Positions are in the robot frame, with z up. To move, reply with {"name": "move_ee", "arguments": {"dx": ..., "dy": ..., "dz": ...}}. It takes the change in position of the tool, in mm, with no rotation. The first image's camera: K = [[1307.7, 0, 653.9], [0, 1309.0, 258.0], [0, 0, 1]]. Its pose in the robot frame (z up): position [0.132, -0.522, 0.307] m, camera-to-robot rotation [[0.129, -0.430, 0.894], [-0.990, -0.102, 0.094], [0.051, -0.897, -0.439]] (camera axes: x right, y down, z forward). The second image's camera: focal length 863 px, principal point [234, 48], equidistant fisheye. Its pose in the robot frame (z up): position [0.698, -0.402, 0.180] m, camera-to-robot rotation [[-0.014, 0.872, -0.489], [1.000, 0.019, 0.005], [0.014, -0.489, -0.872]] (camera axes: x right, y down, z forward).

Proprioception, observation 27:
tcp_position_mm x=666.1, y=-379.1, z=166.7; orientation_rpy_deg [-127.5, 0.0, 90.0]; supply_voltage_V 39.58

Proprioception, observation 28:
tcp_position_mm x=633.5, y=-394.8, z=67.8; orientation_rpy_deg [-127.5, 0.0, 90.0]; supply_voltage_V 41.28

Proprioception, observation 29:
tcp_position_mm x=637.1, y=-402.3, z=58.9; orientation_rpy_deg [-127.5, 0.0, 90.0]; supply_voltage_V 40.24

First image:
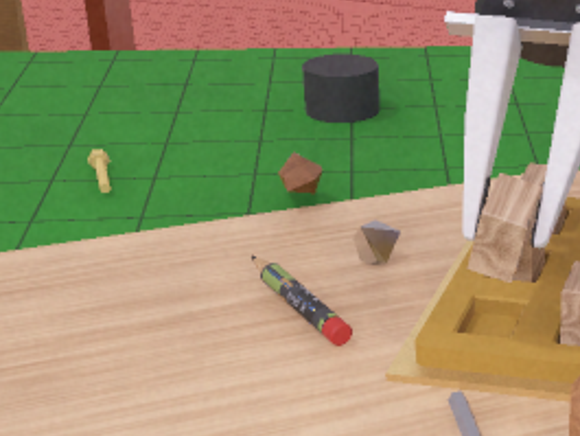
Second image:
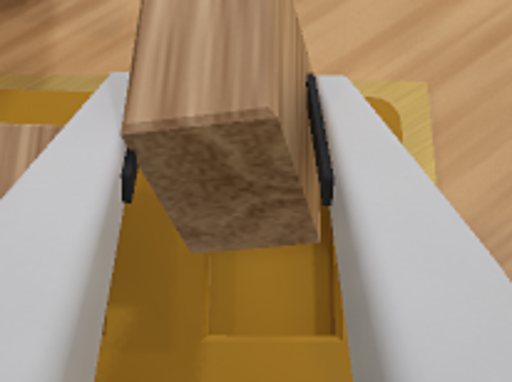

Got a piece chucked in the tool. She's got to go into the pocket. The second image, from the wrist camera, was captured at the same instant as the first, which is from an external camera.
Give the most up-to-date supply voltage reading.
40.24 V

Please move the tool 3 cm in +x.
{"name": "move_ee", "arguments": {"dx": 30.0, "dy": 0.0, "dz": 0.0}}
